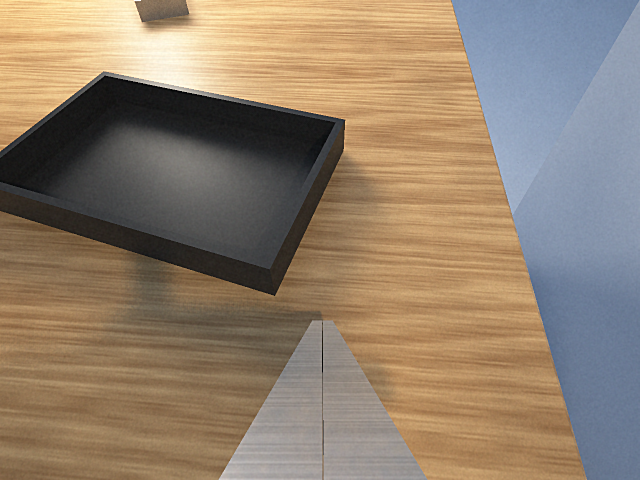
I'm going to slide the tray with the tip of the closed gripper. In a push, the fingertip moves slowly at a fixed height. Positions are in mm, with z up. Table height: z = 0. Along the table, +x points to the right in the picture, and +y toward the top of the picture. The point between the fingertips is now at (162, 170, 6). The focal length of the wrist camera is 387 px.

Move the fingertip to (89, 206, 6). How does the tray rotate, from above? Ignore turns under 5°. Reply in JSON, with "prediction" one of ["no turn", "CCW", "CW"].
{"prediction": "no turn"}

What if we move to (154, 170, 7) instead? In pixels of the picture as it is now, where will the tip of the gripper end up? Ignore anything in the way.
(302, 327)
